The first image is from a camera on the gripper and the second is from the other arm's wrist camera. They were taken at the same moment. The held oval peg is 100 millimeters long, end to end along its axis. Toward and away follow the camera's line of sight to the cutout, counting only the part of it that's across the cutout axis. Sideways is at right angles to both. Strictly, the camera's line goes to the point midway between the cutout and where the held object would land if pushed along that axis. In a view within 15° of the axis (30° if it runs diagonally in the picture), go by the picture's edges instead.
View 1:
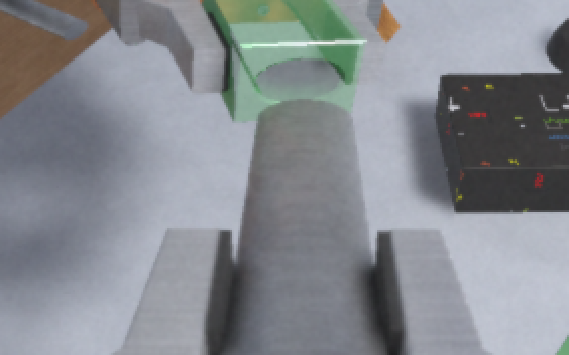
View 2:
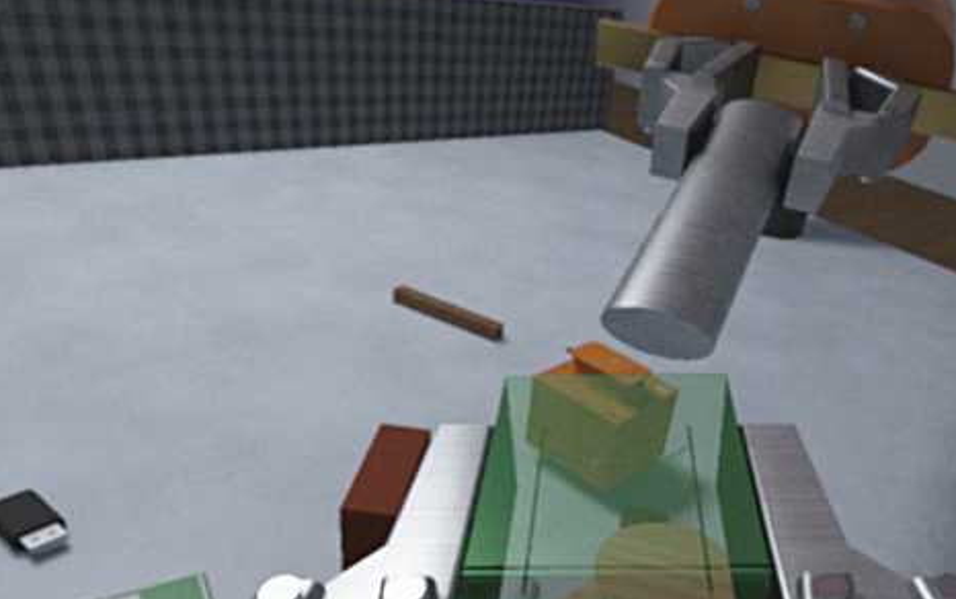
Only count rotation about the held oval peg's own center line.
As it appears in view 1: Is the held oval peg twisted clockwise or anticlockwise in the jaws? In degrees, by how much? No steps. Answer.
0°
